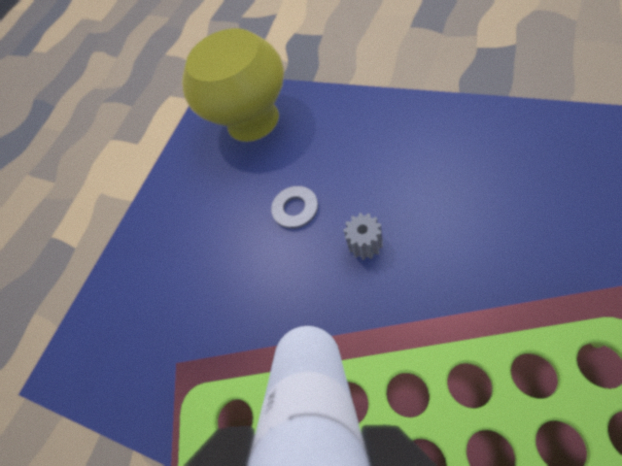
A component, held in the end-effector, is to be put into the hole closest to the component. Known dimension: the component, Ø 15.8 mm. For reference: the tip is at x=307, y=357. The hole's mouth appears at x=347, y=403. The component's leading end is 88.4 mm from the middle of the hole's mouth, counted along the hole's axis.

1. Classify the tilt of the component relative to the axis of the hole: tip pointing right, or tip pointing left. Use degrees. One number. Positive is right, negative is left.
-11

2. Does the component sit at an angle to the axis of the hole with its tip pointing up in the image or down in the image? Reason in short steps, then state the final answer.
Tip at x=307, y=357
30 mm back along its center line: x=307, y=417
If it were straight, that would be at x=271, y=326
The difference has a component of 88.3 px down in the image
At about 6.04 px/mm, that's 88.3 / 6.04 = 14.6 mm
Its rear end leans asin(14.6 / 30) = 29° that way, so its tip points up in the image
So: Up

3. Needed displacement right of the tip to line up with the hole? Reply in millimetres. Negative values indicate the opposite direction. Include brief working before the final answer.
Tip at x=307, y=357, hole at x=347, y=403
Gap along the axis ≈ 88.4 mm
Pushed straight in, it lands at x=350, y=394
Its miss has a component of 3.2 px right
Scale that way ≈ 2.28 px/mm
Offset = 3.2 / 2.28 = 1.4 mm
So: -1.4

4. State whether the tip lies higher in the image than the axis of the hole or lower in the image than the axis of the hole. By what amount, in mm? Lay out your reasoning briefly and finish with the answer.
Tip at x=307, y=357, hole at x=347, y=403
Gap along the axis ≈ 88.4 mm
Pushed straight in, it lands at x=350, y=394
Its miss has a component of 8.7 px up in the image
Scale that way ≈ 2.47 px/mm
Offset = 8.7 / 2.47 = 3.5 mm
So: Higher, 3.5 mm

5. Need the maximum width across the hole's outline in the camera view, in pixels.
46 px

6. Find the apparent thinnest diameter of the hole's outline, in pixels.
42 px

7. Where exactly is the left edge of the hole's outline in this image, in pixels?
x=326, y=403

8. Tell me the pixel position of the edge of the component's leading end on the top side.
x=307, y=328

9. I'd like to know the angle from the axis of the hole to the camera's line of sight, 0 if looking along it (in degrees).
8 deg

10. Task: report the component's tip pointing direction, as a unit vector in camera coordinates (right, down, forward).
[-0.01, -0.02, 1.00]

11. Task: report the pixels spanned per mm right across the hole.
2.3

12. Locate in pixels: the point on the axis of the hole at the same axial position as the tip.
x=301, y=372
